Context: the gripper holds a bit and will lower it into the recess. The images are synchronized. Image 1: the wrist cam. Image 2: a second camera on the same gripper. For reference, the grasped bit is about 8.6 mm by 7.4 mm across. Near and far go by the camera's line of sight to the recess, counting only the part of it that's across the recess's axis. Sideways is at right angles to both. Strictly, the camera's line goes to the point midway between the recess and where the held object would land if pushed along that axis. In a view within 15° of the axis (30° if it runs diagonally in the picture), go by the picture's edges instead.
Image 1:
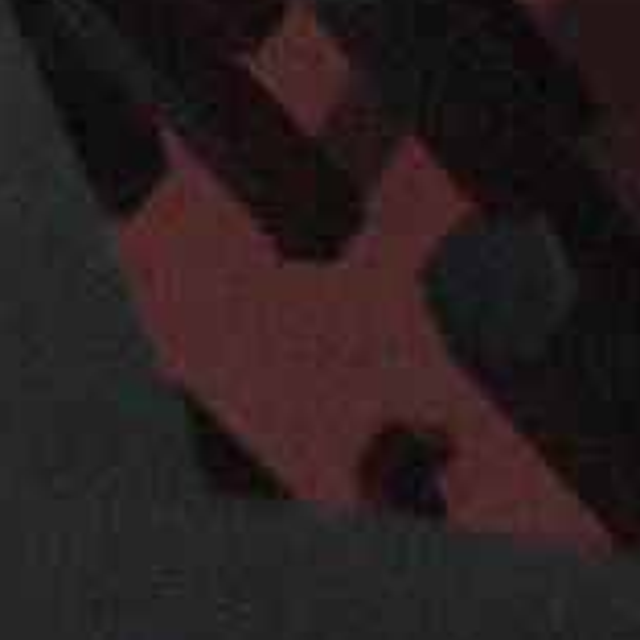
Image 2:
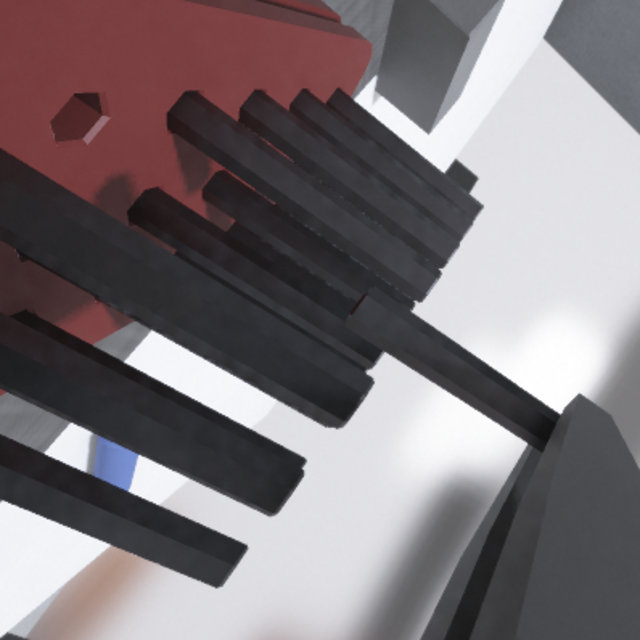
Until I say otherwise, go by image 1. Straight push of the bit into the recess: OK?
Yes. It's lined up and straight, so guide it straight in.
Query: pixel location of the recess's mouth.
(407, 470)
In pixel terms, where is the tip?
(119, 170)
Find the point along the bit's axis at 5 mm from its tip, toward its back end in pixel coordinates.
(80, 131)
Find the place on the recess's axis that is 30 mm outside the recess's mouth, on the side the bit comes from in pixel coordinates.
(216, 274)
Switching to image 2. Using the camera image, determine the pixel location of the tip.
(357, 304)
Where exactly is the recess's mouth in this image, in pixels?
(81, 120)
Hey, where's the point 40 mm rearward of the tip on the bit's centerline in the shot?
(538, 425)
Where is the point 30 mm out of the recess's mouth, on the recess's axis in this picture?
(282, 253)
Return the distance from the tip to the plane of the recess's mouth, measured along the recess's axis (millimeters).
43.7 mm
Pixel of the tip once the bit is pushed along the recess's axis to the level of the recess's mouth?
(81, 121)
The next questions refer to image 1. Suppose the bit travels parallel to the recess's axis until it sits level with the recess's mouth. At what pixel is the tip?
(410, 468)
